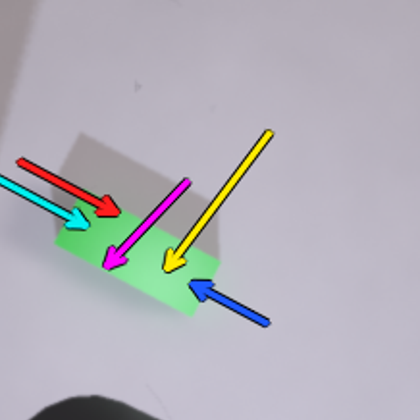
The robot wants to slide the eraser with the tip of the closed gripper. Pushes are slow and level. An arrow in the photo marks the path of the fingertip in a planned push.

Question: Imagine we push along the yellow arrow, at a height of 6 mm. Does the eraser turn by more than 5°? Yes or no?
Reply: Yes
